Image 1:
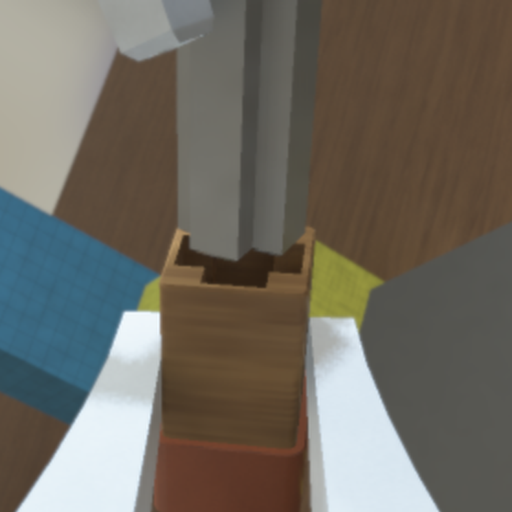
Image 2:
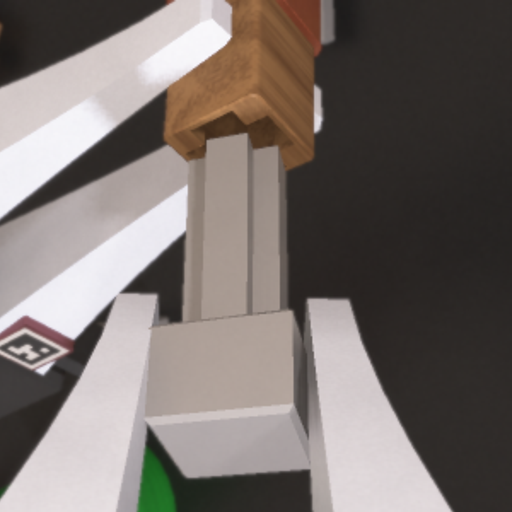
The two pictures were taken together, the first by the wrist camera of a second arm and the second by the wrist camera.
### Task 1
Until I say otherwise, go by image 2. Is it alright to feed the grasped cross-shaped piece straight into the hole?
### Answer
Not yet. Twist the grasped cross-shaped piece 21.3 degrees counterclockwise, as seen from its tail end. Then push it straight in.

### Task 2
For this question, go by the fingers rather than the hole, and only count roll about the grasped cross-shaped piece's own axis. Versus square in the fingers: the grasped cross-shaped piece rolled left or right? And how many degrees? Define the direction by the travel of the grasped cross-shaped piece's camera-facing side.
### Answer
14.2 degrees left
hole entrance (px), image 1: (240, 254)
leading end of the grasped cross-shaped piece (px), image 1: (240, 235)
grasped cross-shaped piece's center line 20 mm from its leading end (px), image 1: (245, 100)
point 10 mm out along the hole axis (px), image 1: (242, 191)
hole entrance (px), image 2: (239, 149)
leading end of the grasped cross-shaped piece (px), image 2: (237, 163)
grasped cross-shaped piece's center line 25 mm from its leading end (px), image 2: (236, 274)
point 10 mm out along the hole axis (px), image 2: (237, 192)
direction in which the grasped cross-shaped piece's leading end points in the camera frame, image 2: [0.05, -0.89, 0.44]
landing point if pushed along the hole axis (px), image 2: (237, 149)
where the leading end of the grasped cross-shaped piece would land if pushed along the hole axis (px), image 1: (240, 255)
